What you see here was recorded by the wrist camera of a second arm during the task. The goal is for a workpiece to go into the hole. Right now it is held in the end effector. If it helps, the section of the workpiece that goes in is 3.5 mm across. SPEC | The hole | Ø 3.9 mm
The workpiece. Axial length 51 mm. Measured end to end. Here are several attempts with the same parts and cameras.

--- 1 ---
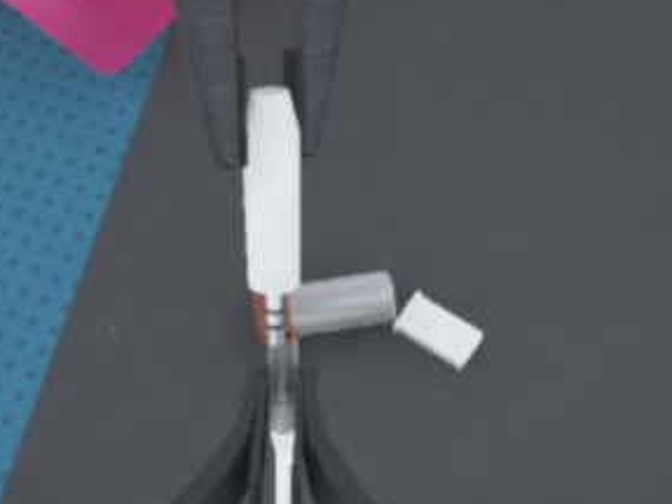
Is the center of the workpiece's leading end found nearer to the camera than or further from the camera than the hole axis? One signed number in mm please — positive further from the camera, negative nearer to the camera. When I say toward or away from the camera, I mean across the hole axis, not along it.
-5.0
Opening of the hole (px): [282, 335]
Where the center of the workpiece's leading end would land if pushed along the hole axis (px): [276, 345]

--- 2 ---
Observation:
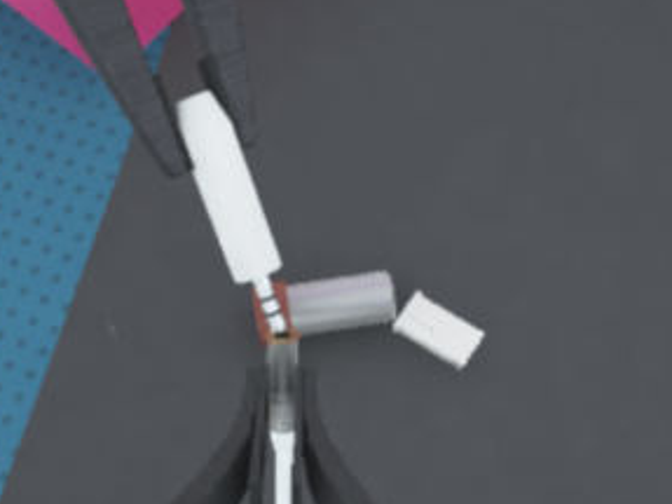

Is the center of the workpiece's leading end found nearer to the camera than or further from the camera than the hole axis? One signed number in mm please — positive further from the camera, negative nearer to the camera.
0.9
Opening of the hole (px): [282, 335]
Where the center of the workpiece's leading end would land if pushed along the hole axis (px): [279, 333]

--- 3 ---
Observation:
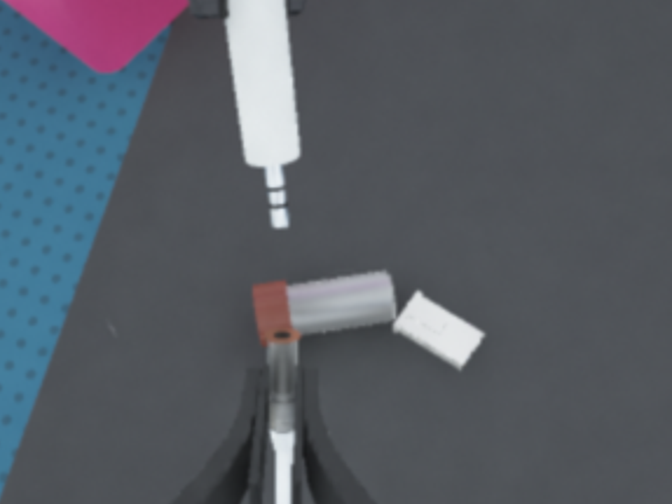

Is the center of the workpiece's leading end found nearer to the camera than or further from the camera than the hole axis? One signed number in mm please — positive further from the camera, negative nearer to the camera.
0.0
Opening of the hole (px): [282, 335]
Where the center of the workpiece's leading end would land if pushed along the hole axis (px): [282, 335]

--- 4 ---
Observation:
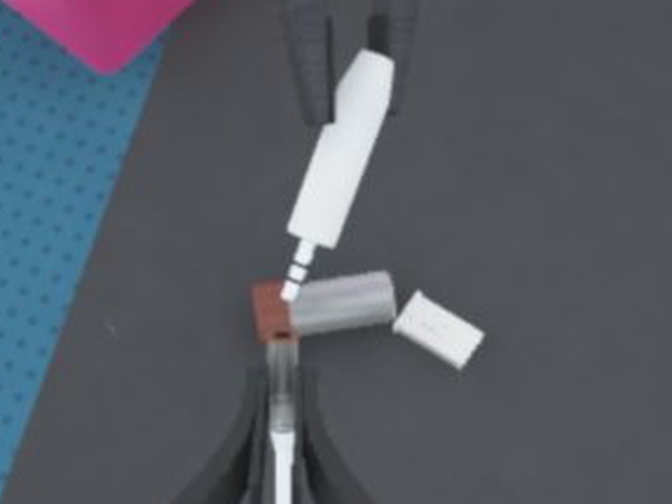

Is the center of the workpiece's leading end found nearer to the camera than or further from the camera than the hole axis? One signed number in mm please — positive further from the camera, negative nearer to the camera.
0.2
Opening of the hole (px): [282, 335]
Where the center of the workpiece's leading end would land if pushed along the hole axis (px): [288, 334]

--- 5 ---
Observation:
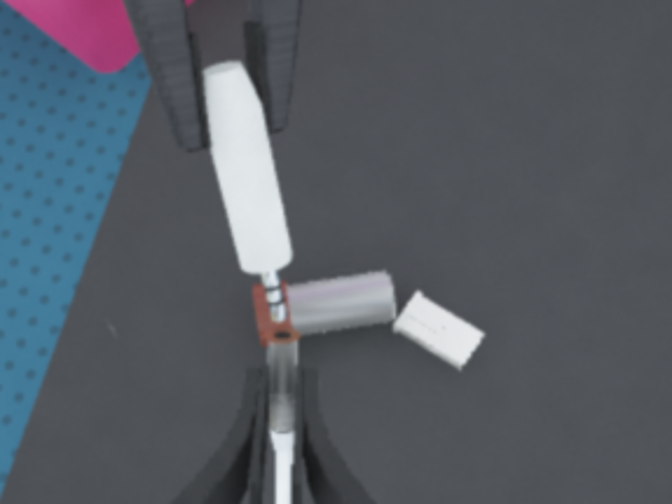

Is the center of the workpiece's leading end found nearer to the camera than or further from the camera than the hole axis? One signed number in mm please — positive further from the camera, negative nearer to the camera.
-3.7
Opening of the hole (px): [282, 335]
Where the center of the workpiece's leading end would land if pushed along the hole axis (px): [280, 342]

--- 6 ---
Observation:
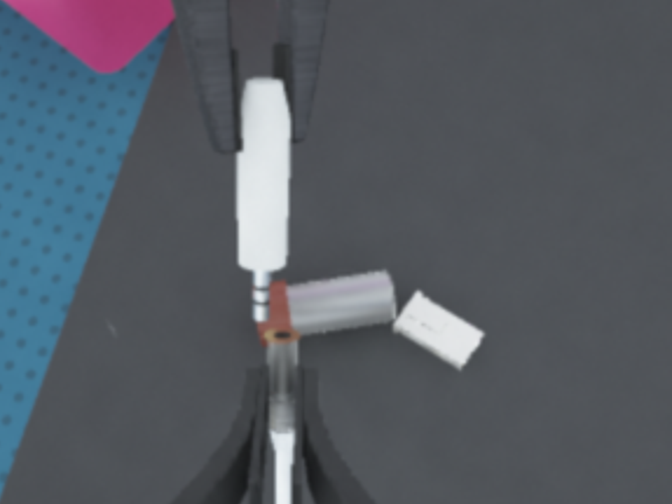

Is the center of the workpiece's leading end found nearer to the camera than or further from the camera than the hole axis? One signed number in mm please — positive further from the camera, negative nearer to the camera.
8.1
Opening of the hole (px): [282, 335]
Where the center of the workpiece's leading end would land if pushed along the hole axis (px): [261, 320]
